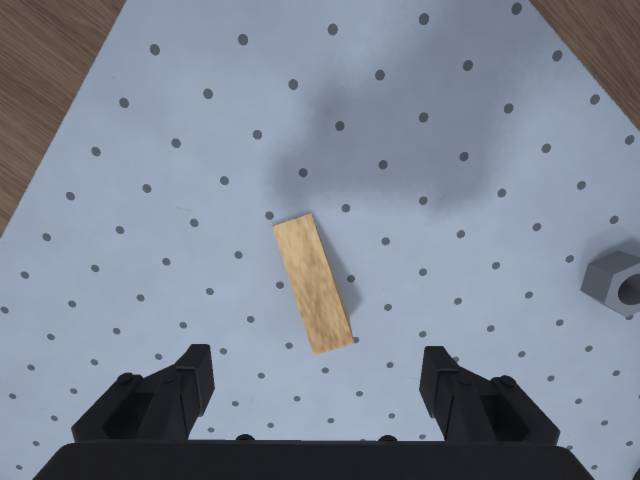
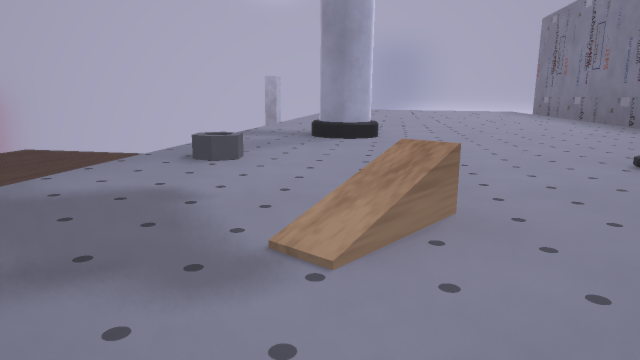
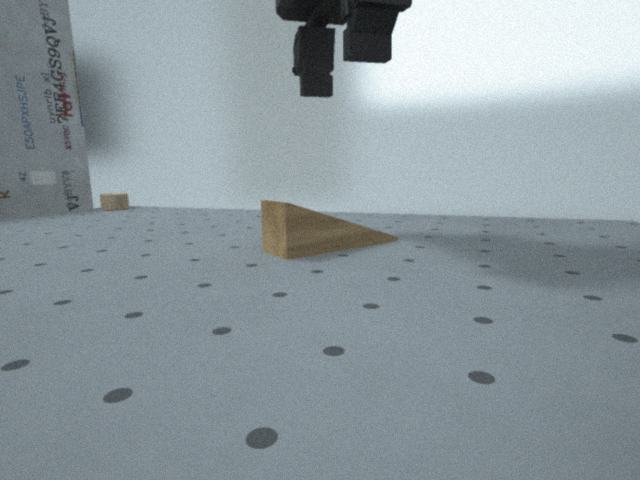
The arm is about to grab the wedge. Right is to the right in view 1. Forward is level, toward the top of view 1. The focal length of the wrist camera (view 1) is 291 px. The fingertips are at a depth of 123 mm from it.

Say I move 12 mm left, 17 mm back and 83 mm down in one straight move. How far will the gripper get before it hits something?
All the way

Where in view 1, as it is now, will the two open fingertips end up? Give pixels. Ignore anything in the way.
[239, 304] and [362, 305]

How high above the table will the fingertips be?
20 mm
